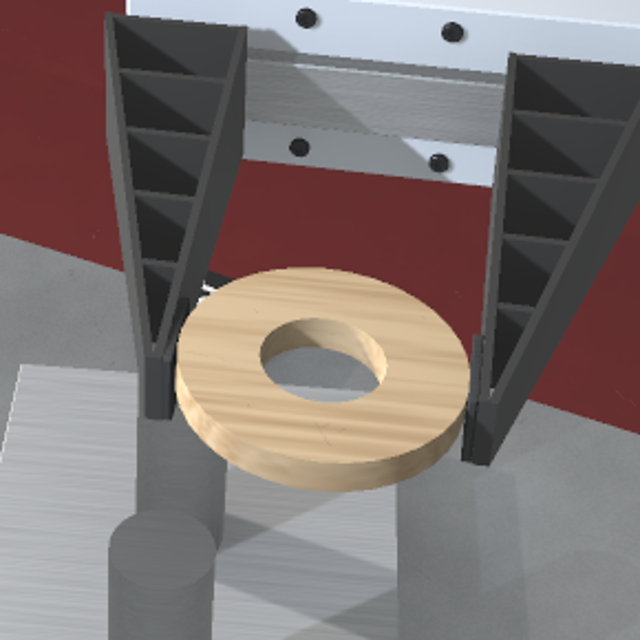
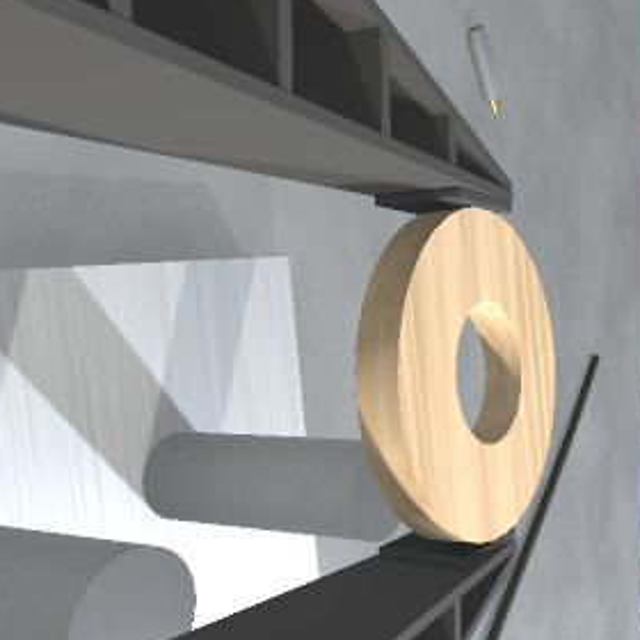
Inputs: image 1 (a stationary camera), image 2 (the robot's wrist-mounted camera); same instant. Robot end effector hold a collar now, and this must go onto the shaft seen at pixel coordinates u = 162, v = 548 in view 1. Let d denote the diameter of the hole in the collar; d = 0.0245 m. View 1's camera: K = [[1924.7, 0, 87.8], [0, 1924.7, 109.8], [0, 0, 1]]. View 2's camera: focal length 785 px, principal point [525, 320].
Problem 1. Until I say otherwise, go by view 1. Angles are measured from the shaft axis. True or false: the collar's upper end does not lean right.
false
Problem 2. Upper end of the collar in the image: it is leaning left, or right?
right
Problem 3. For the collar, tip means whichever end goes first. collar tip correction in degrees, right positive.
2
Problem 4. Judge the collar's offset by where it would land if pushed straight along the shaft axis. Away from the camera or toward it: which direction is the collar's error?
Away from the camera.
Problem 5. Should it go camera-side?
Yes.
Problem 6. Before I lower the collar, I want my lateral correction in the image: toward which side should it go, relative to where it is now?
The left.
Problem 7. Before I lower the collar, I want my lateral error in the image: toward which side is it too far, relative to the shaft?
The right.
